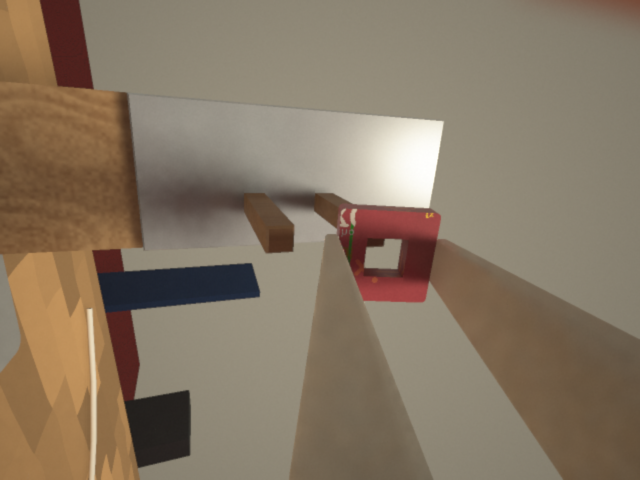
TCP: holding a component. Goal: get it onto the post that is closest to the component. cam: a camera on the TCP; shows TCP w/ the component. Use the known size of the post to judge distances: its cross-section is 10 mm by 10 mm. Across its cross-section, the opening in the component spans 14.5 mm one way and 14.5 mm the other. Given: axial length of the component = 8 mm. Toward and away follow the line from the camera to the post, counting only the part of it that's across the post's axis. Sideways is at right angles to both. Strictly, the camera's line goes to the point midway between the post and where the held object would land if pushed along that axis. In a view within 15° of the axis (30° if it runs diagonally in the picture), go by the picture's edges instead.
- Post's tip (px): (375, 235)
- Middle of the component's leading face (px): (380, 250)
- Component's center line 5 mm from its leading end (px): (383, 255)
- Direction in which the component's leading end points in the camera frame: [-0.05, -0.33, 0.94]
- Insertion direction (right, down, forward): [-0.33, -0.32, 0.89]
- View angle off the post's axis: 34 deg
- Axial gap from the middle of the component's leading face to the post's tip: 5 mm
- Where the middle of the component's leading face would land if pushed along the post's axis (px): (374, 245)
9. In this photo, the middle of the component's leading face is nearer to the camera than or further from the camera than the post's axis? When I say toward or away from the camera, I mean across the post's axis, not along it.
Further
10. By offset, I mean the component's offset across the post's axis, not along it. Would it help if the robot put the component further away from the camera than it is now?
No
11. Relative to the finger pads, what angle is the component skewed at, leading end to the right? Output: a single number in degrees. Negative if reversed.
0
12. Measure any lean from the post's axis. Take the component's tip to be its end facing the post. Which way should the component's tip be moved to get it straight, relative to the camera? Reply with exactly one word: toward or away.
toward
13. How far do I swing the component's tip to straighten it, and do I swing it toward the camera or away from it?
13°, toward the camera
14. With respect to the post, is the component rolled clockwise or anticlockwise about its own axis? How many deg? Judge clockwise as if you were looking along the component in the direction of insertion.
0 deg
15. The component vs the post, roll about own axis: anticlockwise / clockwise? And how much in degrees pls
0 deg
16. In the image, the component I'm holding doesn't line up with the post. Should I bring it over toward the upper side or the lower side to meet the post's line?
upper
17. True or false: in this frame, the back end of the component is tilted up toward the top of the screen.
False
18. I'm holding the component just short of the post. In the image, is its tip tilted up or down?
Up
